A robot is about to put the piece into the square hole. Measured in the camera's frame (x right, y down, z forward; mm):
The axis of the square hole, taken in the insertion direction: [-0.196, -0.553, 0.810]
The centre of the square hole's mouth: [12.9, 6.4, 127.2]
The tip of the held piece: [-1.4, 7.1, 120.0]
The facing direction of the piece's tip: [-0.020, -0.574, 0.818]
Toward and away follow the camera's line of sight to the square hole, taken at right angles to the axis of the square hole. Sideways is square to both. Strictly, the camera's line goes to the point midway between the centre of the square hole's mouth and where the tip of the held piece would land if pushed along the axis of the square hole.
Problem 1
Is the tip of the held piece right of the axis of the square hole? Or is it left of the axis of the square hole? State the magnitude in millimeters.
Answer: left, 13.4 mm
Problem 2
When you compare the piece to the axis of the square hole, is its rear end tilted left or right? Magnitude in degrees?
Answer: left, 10°
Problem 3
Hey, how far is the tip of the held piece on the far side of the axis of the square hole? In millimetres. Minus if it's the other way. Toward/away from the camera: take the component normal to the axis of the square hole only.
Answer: -8.0
